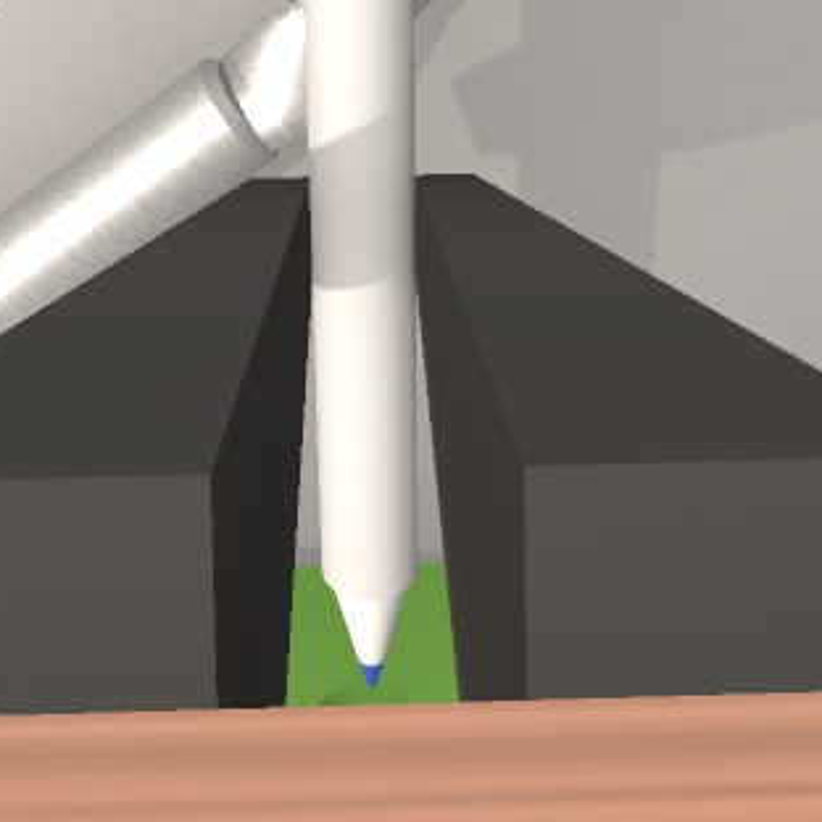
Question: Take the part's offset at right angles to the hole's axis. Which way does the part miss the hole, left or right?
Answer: right
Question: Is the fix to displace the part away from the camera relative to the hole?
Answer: No
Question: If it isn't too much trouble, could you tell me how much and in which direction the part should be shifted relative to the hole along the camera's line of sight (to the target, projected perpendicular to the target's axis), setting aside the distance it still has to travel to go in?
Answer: 4.1 mm toward the camera
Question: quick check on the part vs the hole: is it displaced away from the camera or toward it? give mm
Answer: away from the camera, 4.1 mm
